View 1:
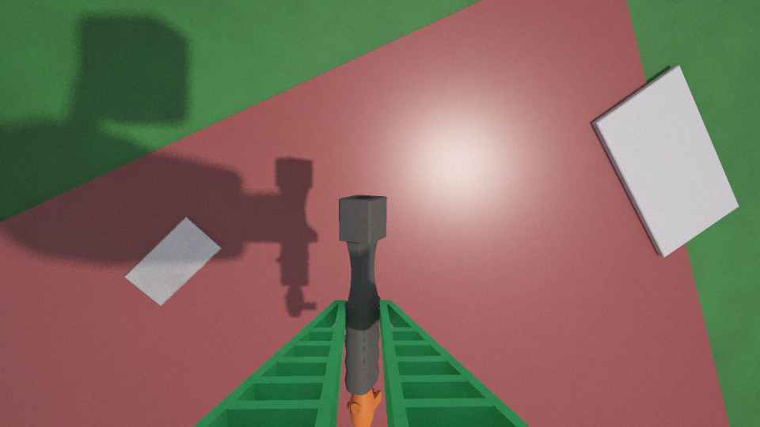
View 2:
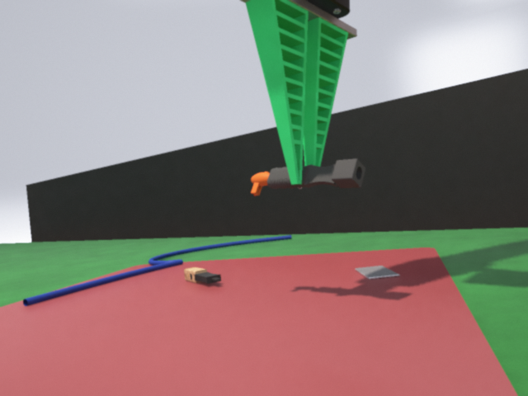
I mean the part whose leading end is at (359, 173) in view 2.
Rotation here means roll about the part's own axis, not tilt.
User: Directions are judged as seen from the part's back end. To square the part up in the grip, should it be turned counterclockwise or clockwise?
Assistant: clockwise
